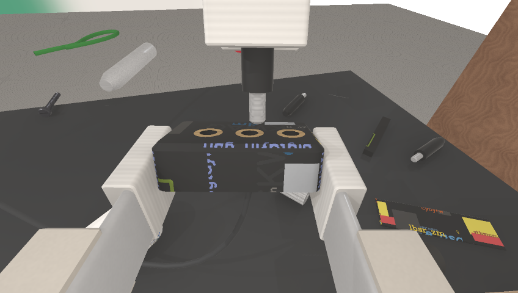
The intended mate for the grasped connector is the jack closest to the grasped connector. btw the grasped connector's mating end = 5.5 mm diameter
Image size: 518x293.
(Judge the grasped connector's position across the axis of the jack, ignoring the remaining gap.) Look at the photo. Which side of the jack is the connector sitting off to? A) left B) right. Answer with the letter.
B
